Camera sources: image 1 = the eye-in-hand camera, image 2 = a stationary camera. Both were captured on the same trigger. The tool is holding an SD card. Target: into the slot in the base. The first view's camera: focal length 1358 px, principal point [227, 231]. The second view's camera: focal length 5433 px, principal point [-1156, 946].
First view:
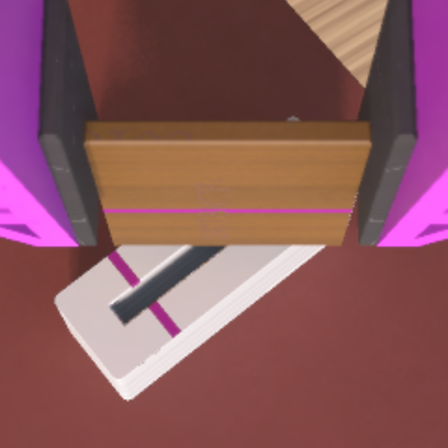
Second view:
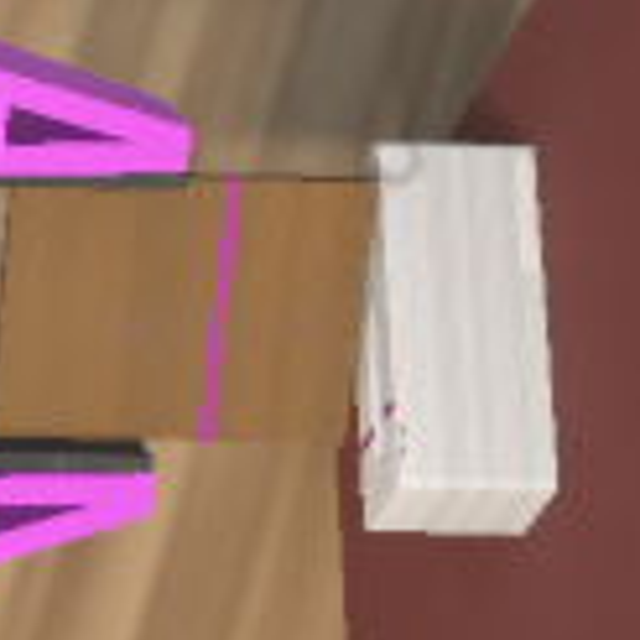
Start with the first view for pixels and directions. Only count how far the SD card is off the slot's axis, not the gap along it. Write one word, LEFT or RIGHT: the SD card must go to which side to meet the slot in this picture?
LEFT
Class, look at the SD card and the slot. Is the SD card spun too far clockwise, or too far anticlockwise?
clockwise
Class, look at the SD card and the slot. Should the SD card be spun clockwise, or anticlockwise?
anticlockwise
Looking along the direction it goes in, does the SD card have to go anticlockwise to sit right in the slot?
Yes
